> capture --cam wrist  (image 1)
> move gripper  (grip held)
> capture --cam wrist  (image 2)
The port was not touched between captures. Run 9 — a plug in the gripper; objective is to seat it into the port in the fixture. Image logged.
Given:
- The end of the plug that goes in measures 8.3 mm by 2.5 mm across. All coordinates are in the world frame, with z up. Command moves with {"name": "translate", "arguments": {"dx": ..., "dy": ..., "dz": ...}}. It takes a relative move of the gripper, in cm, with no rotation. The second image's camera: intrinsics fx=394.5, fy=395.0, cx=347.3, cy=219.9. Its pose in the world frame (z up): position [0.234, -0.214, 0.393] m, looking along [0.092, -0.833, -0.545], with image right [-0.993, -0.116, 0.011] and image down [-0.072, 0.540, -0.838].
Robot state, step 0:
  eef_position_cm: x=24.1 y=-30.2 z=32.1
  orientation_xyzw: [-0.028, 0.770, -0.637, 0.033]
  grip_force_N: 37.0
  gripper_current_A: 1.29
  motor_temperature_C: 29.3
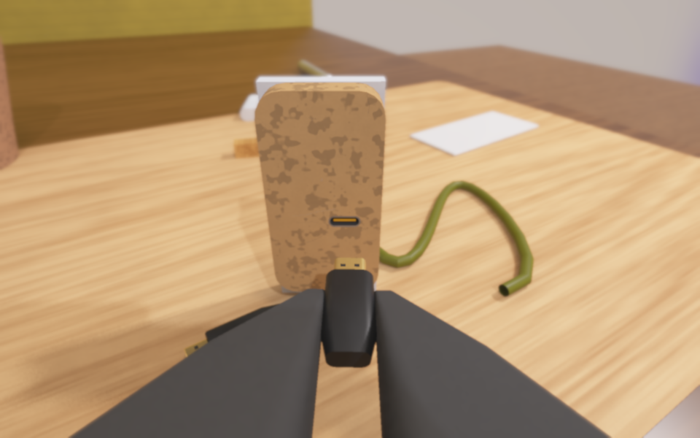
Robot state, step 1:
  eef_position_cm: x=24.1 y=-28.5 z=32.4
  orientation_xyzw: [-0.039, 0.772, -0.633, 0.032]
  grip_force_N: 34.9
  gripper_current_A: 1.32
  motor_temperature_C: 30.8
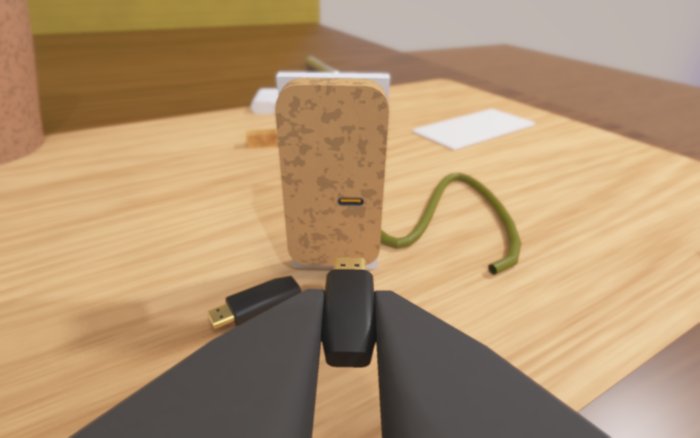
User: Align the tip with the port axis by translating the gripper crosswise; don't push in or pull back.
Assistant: {"name": "translate", "arguments": {"dx": 0.0, "dy": 0.0, "dz": 0.0}}
